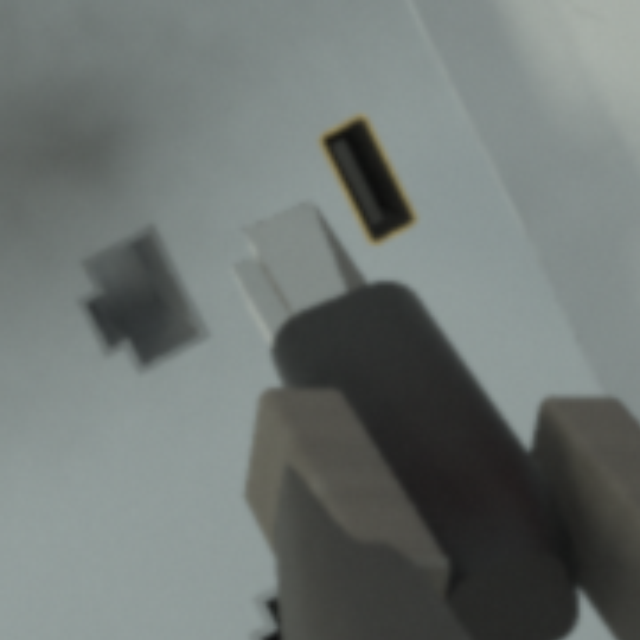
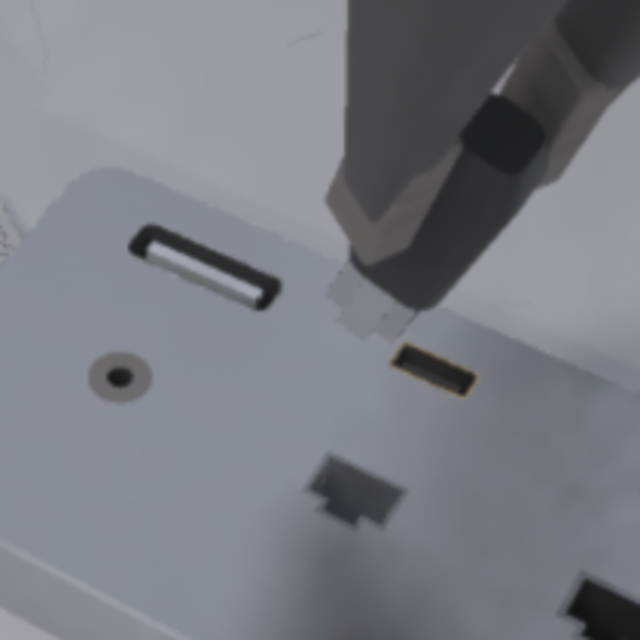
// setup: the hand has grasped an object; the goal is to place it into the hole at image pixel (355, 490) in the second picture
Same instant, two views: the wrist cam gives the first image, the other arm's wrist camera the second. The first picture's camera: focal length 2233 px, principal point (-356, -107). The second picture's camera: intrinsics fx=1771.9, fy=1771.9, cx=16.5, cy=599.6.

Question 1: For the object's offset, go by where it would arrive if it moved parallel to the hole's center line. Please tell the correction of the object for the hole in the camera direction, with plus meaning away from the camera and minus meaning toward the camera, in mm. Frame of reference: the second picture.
-11.2 mm
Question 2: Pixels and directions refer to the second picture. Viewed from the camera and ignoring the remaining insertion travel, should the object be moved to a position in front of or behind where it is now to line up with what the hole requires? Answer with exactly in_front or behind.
in_front
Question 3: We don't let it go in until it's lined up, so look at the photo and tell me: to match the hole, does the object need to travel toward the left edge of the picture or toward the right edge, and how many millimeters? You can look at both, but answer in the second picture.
Toward the right edge, 3.5 mm
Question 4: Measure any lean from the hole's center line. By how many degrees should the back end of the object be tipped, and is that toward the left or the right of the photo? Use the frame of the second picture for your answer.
13°, toward the left.
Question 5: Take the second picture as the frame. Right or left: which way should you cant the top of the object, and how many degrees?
Left, 13 degrees
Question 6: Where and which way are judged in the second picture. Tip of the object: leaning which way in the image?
Left
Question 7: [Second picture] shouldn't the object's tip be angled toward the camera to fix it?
yes
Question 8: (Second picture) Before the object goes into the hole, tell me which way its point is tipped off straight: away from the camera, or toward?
Away
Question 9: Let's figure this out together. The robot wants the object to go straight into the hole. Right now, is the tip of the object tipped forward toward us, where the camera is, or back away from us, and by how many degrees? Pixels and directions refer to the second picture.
Back away from us, 13 degrees.
